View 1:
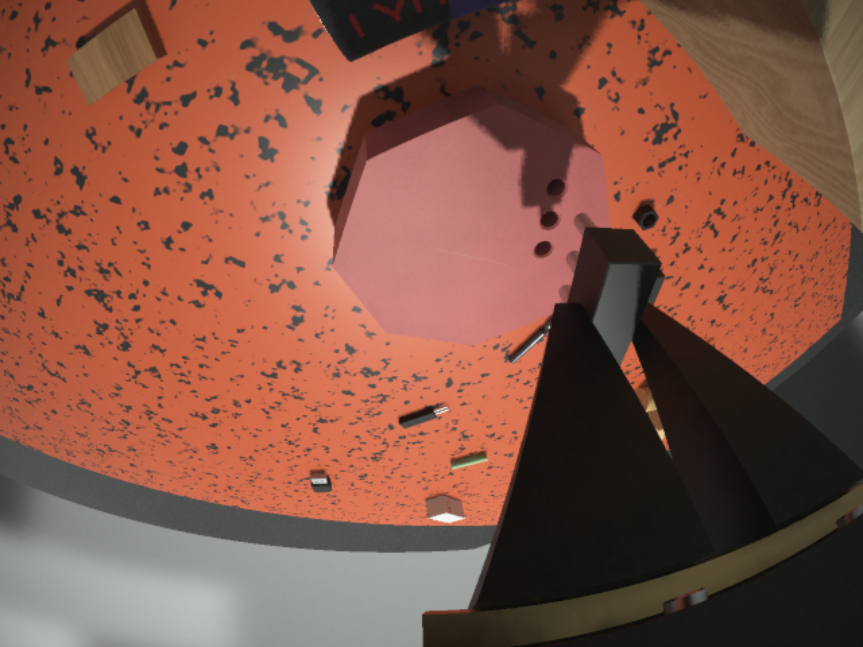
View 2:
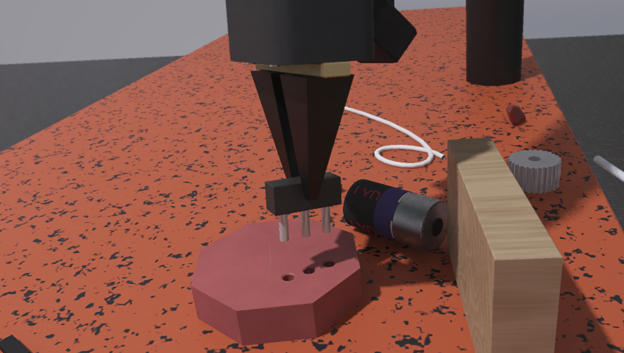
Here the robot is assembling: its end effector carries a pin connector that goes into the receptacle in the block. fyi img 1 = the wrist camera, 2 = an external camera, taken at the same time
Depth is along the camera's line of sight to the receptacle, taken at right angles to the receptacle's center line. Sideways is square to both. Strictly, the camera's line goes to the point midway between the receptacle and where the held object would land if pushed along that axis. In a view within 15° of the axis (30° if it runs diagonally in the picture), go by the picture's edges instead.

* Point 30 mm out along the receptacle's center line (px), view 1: [590, 281]
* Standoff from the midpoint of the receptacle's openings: 20 mm
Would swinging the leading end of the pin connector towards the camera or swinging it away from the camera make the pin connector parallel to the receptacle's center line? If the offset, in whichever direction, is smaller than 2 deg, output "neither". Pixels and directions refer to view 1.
Towards
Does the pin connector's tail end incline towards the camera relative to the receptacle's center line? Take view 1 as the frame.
Yes
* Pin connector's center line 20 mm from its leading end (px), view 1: [597, 301]
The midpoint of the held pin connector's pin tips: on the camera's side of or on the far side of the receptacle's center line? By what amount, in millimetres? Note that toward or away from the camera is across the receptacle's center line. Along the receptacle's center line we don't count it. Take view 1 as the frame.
1 mm to the camera's side
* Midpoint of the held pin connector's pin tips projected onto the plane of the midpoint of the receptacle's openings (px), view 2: [309, 268]
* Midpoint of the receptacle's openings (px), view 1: [550, 220]
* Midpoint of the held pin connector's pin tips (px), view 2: [305, 235]
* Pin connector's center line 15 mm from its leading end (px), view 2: [304, 208]
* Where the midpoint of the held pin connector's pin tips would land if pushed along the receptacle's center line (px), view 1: [547, 218]
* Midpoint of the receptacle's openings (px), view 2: [309, 269]
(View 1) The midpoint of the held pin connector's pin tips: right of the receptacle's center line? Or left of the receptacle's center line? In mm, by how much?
0 mm
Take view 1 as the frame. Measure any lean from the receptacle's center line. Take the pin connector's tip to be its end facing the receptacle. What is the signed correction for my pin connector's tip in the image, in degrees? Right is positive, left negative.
-2°
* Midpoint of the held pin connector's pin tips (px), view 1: [573, 257]
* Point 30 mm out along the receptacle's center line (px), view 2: [303, 220]
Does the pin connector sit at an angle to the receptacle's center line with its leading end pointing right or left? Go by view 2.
Left
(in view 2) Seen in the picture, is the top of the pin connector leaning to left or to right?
right
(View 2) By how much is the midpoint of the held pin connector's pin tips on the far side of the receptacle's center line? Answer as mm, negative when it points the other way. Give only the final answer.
1
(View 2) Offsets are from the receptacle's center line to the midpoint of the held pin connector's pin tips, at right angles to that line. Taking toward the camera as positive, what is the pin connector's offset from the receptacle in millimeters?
-1 mm
